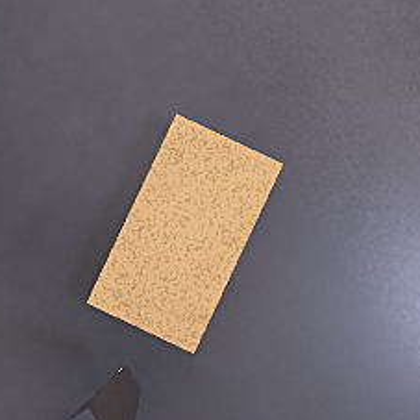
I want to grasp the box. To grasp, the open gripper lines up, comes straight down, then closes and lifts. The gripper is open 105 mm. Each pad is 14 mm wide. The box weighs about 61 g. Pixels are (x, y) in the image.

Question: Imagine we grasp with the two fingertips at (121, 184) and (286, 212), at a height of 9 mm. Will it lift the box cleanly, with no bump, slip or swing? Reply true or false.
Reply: true
